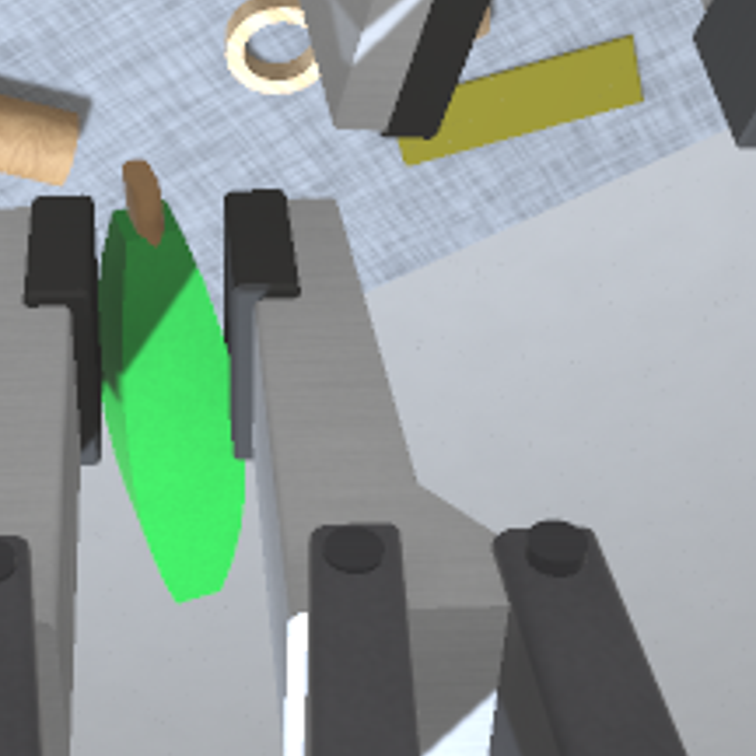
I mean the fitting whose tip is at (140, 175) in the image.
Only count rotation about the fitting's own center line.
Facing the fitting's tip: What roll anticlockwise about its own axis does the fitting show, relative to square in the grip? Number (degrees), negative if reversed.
15.3
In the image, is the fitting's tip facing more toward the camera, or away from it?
Toward
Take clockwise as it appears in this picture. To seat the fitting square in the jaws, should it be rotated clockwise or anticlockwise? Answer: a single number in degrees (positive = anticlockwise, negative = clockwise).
-15.3
